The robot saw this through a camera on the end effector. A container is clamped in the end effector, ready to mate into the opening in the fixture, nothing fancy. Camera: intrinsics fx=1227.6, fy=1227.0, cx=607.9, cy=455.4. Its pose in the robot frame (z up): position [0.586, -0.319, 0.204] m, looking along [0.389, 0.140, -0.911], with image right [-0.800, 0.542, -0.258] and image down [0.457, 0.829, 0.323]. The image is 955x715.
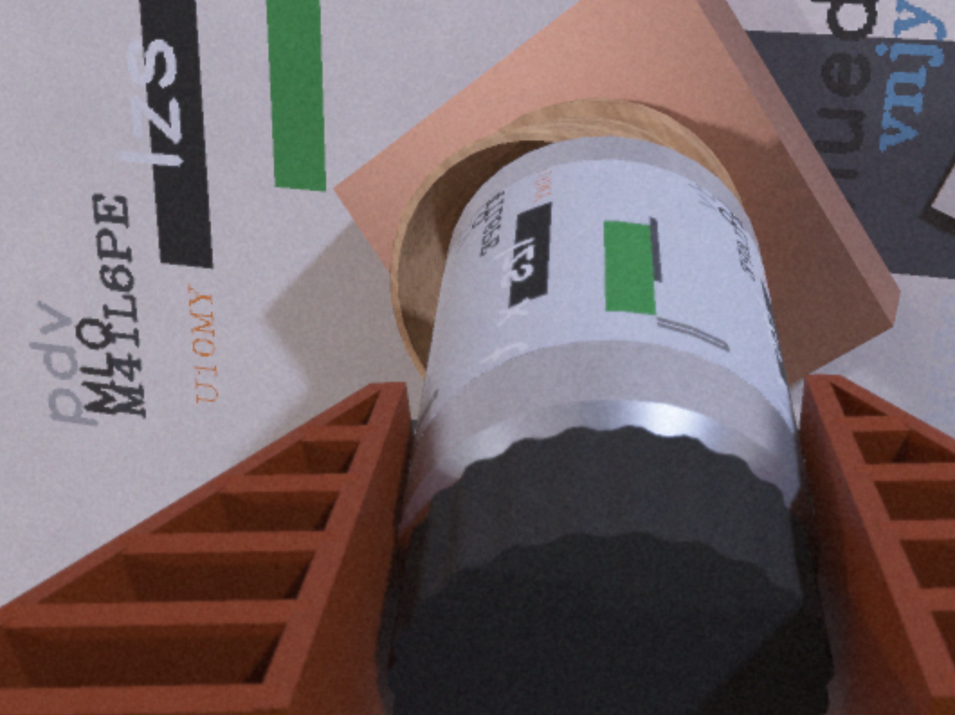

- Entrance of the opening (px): x=538, y=296
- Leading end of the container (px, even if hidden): x=603, y=274
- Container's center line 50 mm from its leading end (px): x=608, y=573
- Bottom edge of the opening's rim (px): x=540, y=439
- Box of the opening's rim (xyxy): [397, 140, 686, 439]
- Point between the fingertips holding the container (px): x=606, y=434
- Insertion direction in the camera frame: [0.26, -0.32, 0.91]
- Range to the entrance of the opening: 15.9 cm
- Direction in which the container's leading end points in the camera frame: [-0.01, -0.64, 0.77]
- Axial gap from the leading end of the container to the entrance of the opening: 8.1 mm
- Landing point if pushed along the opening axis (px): x=620, y=262
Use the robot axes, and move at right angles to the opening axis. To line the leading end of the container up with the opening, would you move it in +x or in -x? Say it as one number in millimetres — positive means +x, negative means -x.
11.8
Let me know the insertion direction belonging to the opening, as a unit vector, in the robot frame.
[0.00, 0.00, -1.00]
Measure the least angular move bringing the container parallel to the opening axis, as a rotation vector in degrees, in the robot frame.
[25, 1, 0]
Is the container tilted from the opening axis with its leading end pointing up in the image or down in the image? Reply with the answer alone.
Up
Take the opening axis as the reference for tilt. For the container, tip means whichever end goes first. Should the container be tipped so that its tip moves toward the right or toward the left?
Its tip should move toward the right.
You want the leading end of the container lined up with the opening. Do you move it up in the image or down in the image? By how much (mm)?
Down, 4.9 mm
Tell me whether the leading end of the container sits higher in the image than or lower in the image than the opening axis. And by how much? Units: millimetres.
Higher, 4.9 mm
